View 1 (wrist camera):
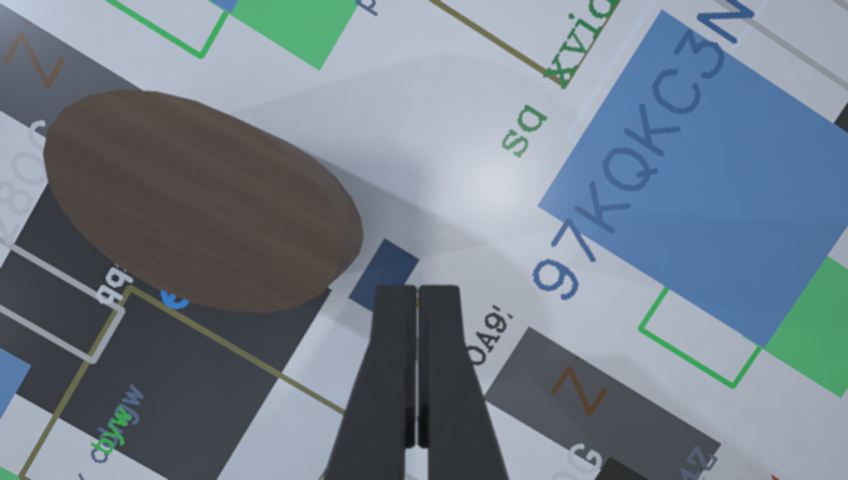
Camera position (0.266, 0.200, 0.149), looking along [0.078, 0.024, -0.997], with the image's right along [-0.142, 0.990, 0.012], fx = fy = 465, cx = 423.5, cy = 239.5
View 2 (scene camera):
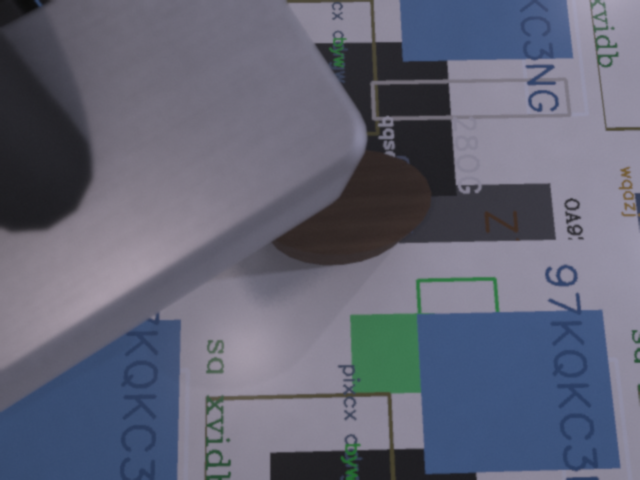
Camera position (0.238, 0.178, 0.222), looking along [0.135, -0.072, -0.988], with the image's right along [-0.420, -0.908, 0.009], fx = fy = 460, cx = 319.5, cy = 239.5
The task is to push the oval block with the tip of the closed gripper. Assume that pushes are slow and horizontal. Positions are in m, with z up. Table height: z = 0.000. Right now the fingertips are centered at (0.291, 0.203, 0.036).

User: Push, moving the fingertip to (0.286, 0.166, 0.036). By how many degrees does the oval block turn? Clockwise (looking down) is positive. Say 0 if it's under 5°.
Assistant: 11
